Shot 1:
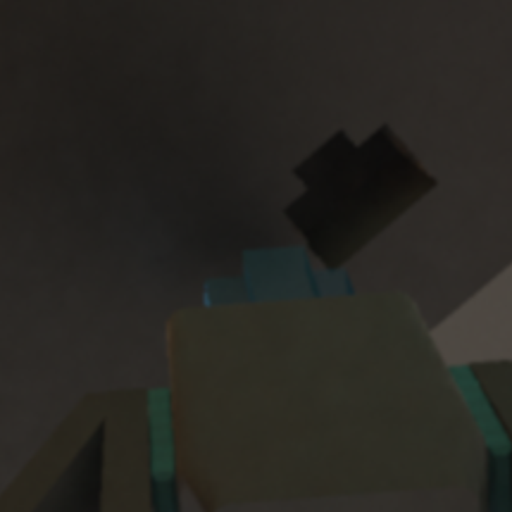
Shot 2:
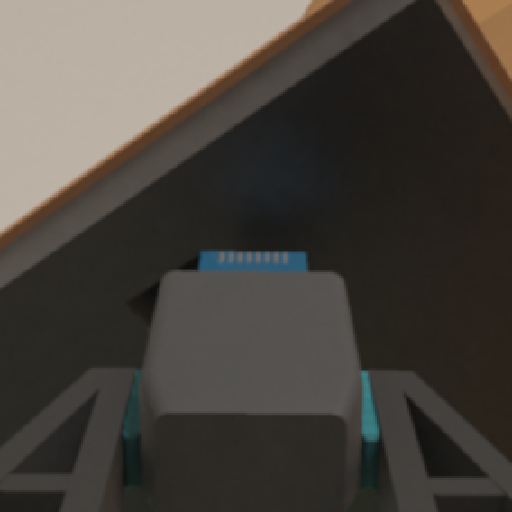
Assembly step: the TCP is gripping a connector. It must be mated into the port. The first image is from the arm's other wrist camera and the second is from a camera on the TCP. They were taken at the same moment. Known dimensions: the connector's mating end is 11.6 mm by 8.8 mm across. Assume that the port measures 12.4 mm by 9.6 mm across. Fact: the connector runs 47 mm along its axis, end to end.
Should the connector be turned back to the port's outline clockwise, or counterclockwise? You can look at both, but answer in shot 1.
counterclockwise
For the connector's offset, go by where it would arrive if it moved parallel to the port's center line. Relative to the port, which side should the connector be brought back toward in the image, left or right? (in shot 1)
Right
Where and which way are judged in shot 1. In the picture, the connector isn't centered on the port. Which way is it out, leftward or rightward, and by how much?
Leftward, 9 mm
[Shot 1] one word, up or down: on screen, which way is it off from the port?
down
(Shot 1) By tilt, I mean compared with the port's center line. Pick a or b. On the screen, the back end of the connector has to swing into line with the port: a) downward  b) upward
b
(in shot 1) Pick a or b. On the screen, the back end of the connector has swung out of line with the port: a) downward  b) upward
a
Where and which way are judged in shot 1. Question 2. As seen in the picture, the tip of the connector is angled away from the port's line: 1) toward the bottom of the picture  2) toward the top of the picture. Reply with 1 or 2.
2
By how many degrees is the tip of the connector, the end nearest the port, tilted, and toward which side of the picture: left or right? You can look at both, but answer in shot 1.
4° to the right
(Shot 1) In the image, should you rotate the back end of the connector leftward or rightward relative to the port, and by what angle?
Rightward, 4°
